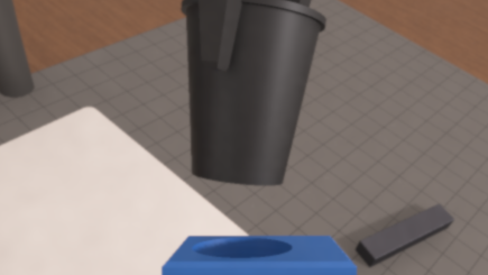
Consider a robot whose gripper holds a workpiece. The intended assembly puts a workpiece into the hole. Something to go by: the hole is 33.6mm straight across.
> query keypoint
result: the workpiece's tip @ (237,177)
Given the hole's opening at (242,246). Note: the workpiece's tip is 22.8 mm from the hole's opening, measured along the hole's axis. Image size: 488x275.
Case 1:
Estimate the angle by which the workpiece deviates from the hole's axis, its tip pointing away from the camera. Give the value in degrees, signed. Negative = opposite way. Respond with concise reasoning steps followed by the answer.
Tip at (237,177)
50 mm back along its center line: (253,20)
If it were straight, that would be at (236,22)
The difference has a component of 3.4 px closer to the camera
At about 0.9 px/mm, that's 3.4 / 0.9 = 3.8 mm
Its rear end leans asin(3.8 / 50) = 4° that way, so its tip points farther from the camera
Answer: +4
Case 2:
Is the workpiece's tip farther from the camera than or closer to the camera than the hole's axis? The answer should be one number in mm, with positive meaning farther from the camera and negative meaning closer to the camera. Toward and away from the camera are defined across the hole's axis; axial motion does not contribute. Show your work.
Tip at (237,177), hole at (242,246)
Gap along the axis ≈ 22.8 mm
Pushed straight in, it lands at (238,243)
Its miss has a component of 3.1 px farther from the camera
Scale that way ≈ 0.58 px/mm
Offset = 3.1 / 0.58 = 5.3 mm
Answer: +5.3
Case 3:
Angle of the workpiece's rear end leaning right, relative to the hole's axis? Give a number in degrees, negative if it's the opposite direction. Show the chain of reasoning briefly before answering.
Tip at (237,177)
50 mm back along its center line: (253,20)
If it were straight, that would be at (236,22)
The difference has a component of 17.0 px right
At about 3.14 px/mm, that's 17.0 / 3.14 = 5.4 mm
Its rear end leans asin(5.4 / 50) = 6° that way, so its tip points left
Answer: +6
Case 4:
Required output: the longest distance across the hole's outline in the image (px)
100 px
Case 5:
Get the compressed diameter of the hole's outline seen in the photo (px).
20 px
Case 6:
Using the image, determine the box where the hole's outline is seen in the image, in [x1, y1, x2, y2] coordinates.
[192, 237, 292, 257]
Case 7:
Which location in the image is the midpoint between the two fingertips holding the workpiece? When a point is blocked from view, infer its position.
(250,82)
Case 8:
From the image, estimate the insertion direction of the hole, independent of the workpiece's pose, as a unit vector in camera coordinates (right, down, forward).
[0.00, 0.99, 0.15]
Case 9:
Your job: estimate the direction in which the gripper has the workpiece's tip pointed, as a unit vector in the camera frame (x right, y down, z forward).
[-0.11, 0.97, 0.22]
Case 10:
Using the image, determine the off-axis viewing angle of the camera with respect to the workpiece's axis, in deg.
83°
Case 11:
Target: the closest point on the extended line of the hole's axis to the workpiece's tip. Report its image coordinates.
(242,178)
